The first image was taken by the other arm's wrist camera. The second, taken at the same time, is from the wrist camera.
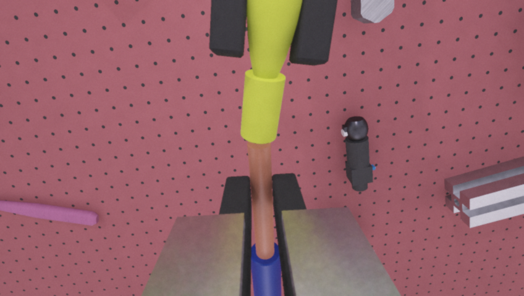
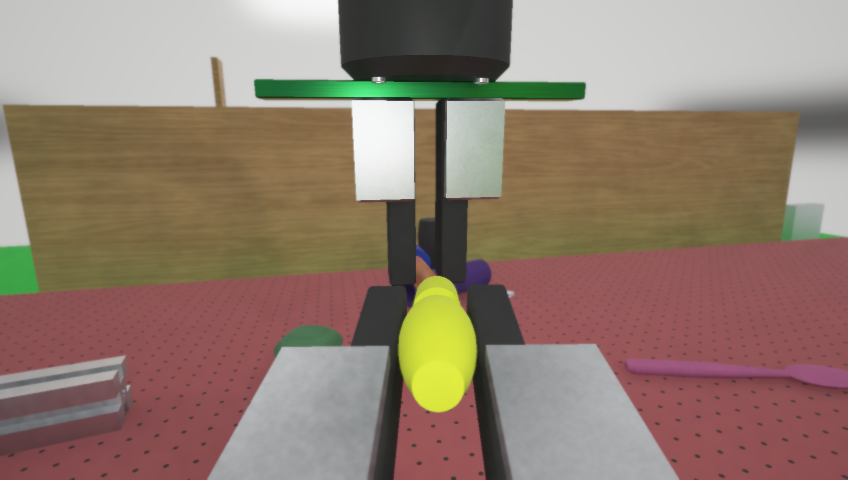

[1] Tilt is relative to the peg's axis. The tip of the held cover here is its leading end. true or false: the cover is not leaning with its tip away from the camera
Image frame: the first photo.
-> false
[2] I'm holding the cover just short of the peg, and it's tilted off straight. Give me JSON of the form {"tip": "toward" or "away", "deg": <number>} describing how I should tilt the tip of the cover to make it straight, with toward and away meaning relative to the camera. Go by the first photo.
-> {"tip": "toward", "deg": 2.9}
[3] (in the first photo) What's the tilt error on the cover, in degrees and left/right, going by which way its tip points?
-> 8.7° left
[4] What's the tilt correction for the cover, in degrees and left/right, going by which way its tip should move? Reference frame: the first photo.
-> 8.7° right
